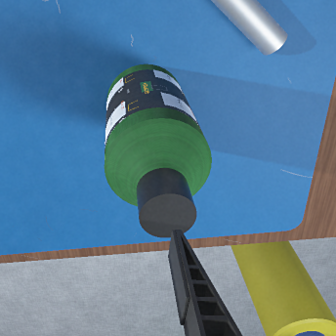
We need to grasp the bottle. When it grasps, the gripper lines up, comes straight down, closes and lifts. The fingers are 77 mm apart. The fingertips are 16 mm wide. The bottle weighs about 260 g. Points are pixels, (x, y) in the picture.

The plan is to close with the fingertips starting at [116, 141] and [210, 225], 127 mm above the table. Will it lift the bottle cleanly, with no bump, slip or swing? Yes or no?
Yes
